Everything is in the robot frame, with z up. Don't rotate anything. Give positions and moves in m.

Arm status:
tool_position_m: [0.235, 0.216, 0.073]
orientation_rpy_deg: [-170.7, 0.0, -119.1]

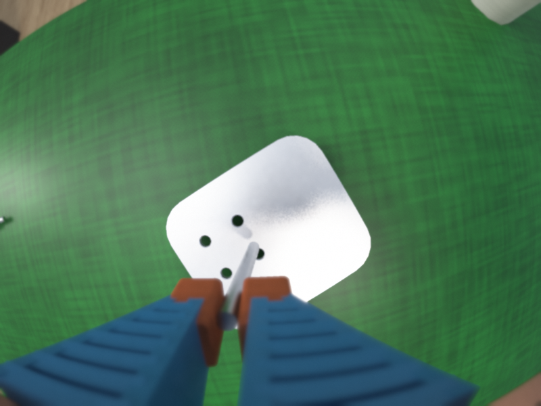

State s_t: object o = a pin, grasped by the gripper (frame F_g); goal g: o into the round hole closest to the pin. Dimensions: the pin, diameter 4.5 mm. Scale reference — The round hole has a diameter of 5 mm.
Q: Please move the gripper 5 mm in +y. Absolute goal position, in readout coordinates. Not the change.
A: [0.235, 0.221, 0.073]
